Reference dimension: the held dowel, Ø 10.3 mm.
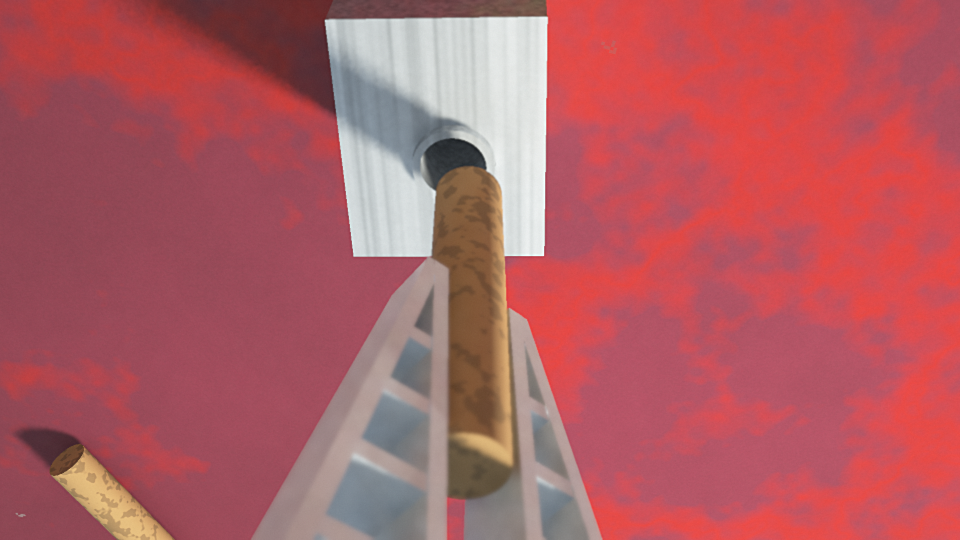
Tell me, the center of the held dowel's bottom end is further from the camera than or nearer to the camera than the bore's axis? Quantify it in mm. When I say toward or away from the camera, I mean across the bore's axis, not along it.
1 mm further
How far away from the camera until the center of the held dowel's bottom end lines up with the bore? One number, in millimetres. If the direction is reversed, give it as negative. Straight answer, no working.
-1
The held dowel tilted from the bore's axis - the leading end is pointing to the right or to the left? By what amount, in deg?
2° left
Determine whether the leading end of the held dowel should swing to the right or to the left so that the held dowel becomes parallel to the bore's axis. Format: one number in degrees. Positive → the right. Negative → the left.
2
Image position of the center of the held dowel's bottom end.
(468, 195)
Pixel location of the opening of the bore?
(453, 167)
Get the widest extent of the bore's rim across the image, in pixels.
67
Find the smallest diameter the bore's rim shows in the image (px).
58
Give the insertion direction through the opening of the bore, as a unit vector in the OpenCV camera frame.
[0.04, -0.58, 0.81]
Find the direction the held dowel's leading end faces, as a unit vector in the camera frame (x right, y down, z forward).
[0.00, -0.59, 0.81]
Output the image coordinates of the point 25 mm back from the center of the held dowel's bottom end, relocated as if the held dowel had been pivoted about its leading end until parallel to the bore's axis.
(460, 292)
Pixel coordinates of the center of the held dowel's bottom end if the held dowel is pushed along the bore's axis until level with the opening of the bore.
(470, 174)
